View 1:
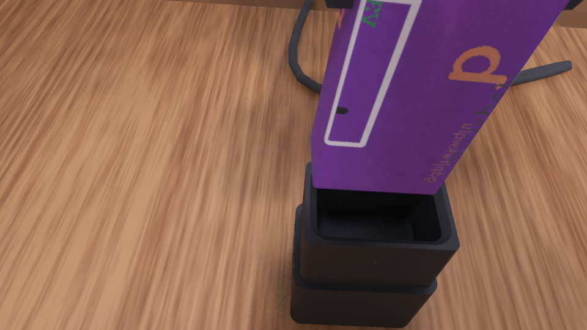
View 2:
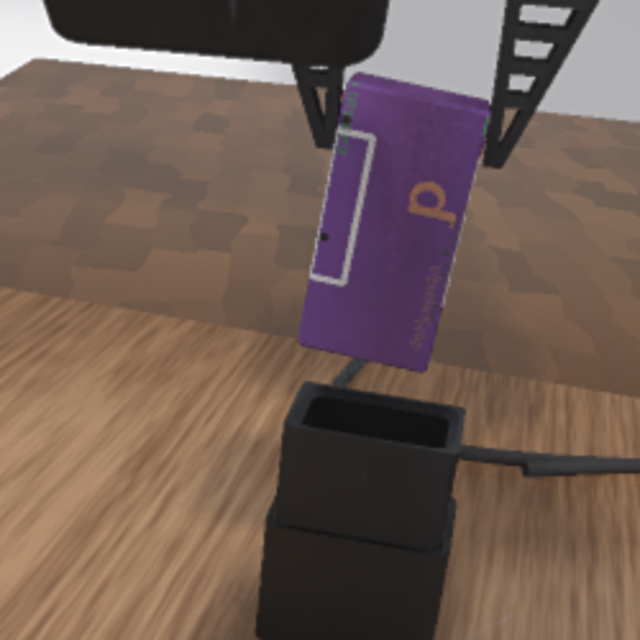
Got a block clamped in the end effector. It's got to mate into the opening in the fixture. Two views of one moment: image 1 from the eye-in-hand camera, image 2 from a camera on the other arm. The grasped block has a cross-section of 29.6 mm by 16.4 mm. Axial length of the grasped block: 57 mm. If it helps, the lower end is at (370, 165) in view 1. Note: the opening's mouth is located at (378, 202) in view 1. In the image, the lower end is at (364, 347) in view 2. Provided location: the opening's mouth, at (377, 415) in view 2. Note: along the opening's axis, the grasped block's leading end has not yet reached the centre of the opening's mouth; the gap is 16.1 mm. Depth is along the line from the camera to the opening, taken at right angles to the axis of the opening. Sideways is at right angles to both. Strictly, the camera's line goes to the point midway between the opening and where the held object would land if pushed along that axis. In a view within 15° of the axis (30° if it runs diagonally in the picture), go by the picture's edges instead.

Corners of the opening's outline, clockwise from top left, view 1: (317, 170), (432, 175), (446, 238), (317, 232)
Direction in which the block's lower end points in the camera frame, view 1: [-0.12, 0.61, 0.78]
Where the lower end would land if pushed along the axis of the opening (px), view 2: (356, 412)
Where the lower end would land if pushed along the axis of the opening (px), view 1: (359, 201)
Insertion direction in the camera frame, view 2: [-0.11, 0.89, 0.45]
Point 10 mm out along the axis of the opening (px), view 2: (383, 376)
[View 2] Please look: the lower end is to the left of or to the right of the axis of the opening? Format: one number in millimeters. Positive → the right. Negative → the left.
-5
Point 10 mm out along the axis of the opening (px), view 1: (385, 181)
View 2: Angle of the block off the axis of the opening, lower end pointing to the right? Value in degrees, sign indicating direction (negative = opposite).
-4.7
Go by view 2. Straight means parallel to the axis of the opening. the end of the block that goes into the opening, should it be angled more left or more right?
right
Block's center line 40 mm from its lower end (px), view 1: (433, 20)
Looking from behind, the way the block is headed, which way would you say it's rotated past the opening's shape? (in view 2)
Counterclockwise.
